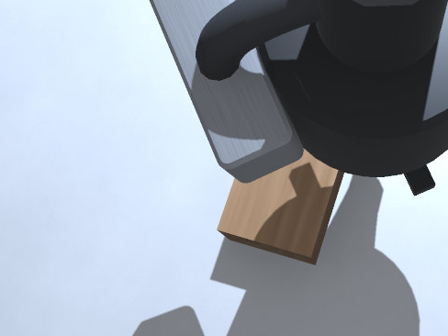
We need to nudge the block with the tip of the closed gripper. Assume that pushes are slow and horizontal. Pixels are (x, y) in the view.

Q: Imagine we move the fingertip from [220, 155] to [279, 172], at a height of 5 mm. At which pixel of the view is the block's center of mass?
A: [285, 195]

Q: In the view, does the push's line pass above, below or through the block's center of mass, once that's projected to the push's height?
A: Above it

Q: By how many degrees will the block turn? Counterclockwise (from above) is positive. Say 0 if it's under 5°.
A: -19
